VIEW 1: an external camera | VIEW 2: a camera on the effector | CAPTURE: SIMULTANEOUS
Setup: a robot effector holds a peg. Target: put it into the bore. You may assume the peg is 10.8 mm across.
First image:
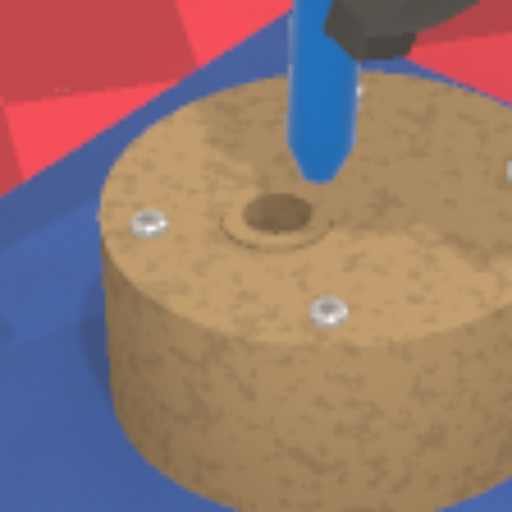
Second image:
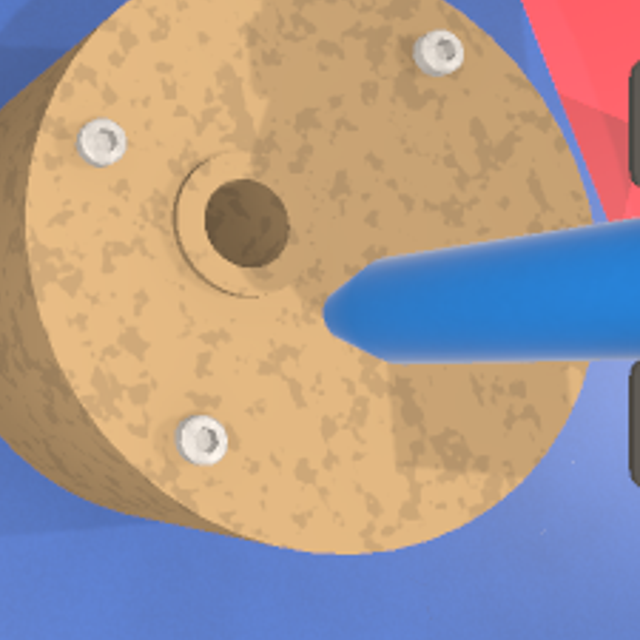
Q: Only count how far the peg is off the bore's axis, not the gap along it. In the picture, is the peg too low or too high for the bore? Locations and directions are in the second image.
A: It's too low in the picture.
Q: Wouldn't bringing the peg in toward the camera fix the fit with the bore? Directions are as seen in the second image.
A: No
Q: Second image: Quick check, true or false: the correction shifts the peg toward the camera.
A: False
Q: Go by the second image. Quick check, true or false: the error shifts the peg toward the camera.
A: True
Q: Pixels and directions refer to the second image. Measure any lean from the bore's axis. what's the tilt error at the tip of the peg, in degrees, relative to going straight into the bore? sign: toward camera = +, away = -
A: +3°
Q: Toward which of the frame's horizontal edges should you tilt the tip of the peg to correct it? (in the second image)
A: Toward the bottom edge
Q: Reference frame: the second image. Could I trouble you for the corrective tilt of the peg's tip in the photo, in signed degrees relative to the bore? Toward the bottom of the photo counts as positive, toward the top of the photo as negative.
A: +2°
